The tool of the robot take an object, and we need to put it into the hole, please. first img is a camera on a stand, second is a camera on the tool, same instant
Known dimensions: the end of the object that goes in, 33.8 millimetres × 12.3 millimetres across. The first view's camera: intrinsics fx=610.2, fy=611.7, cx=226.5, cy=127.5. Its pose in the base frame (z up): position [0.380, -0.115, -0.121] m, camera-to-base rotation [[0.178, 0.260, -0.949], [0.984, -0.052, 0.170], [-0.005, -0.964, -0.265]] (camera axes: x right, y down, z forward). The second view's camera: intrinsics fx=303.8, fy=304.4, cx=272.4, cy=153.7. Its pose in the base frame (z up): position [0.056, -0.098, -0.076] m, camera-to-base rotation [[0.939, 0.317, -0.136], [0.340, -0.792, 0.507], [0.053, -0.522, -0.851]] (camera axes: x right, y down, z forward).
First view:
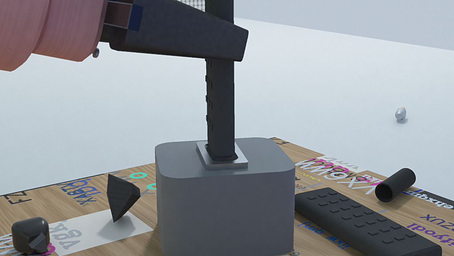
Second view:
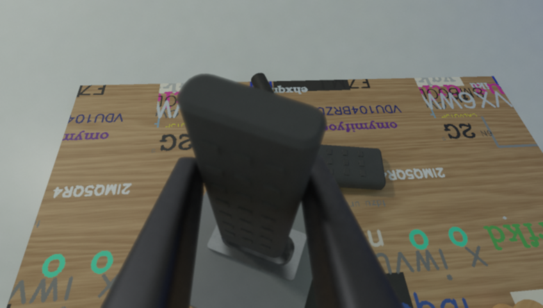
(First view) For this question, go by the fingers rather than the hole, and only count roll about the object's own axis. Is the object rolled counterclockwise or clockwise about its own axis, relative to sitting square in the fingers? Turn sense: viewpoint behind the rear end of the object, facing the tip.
clockwise
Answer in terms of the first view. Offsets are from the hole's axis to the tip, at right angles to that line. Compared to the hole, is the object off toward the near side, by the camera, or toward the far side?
Toward the far side, 3.0 mm.
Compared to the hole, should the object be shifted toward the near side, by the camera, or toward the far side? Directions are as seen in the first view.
Toward the near side, 3.0 mm.
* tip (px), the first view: (220, 149)
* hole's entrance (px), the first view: (220, 151)
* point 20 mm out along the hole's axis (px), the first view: (220, 118)
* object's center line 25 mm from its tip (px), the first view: (220, 108)
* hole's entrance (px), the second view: (257, 240)
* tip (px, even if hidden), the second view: (252, 237)
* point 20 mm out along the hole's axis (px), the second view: (258, 228)
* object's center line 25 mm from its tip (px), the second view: (252, 221)
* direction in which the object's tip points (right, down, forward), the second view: [-0.05, 0.52, 0.85]
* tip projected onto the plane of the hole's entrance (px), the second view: (252, 237)
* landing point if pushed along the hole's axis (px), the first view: (220, 149)
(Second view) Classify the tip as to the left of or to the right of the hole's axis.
left
